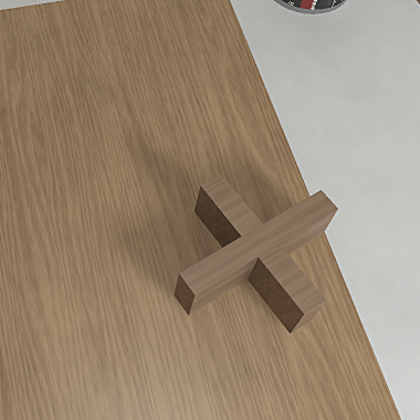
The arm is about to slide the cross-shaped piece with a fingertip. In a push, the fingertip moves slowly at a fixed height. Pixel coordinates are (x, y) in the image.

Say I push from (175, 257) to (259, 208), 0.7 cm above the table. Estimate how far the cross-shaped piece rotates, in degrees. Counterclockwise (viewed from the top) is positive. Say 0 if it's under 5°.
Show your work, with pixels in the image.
In the image, it goes mostly right.
The center of mass is at (255, 252). Projected to the push's height, it's at (252, 259).
The push's line passes above the center of mass.
Pushing right, above the center of mass, turns it clockwise.
Answer: -47
